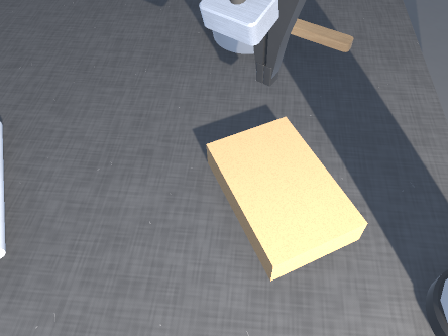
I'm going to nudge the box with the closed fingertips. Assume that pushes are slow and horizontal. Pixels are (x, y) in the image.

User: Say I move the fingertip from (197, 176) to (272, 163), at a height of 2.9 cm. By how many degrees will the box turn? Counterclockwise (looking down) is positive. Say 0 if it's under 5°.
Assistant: -27
